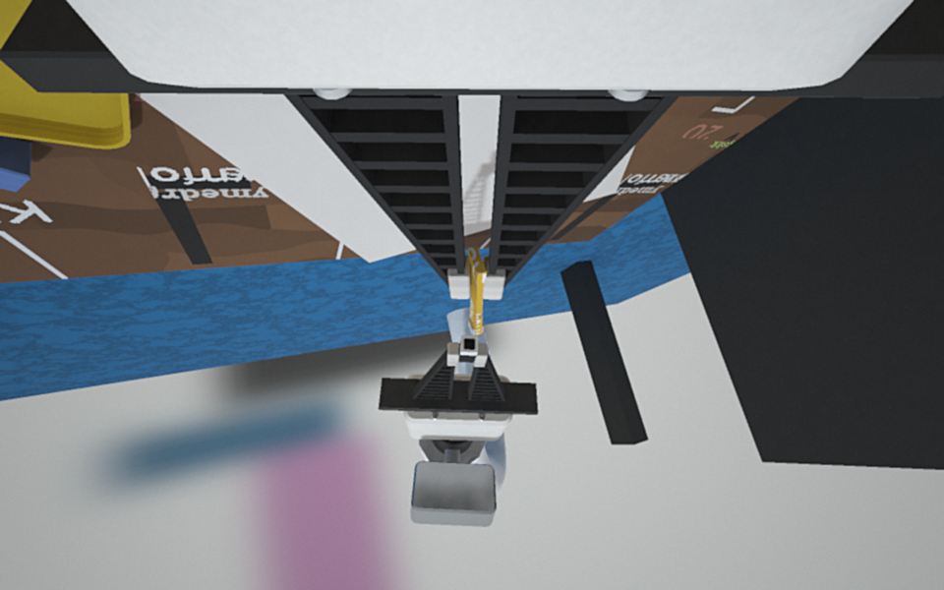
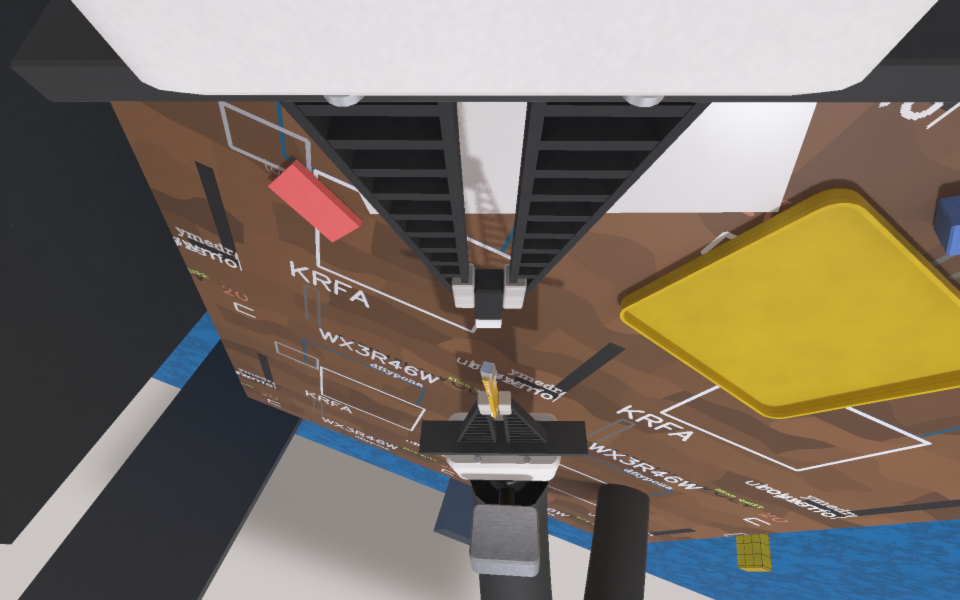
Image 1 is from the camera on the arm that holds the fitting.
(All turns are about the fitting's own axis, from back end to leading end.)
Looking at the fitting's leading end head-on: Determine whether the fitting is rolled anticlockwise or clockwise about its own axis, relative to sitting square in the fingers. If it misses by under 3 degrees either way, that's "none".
clockwise
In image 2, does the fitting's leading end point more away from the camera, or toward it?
toward
